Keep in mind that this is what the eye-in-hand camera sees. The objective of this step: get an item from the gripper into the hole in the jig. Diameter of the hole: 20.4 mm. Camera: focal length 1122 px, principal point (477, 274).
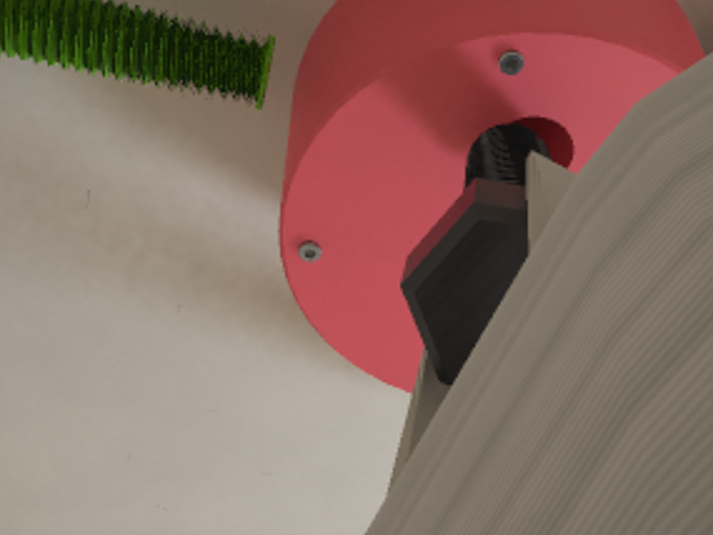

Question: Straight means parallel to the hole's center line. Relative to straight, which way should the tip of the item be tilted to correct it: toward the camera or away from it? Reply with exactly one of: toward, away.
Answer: toward

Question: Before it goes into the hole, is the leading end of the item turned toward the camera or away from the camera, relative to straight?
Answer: away

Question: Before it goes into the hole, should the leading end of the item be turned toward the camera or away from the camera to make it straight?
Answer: toward

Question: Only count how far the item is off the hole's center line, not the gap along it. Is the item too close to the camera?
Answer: Yes.

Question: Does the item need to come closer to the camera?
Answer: No.

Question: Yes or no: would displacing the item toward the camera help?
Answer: No

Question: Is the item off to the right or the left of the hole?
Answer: It's off to the left.

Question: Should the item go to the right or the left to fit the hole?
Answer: It should go to the right.
